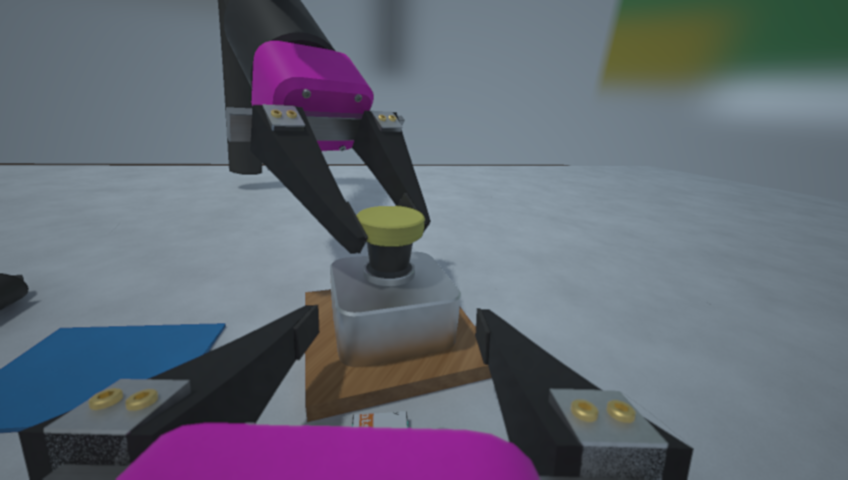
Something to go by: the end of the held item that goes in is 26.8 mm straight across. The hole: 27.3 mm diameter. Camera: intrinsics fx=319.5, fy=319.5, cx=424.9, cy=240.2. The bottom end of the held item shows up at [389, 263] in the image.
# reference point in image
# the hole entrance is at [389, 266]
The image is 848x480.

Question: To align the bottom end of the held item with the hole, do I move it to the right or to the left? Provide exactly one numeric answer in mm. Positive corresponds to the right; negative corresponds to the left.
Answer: 0.0
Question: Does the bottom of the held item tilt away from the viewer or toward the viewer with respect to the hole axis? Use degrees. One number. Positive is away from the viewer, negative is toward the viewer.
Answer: 0
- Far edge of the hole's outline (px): [389, 256]
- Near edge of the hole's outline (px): [389, 278]
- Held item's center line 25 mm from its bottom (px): [390, 222]
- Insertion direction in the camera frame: [-0.06, 0.92, 0.38]
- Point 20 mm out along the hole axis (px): [390, 235]
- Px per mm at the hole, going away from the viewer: 0.8
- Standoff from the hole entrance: 2.4 mm
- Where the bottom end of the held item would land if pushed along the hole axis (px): [389, 266]
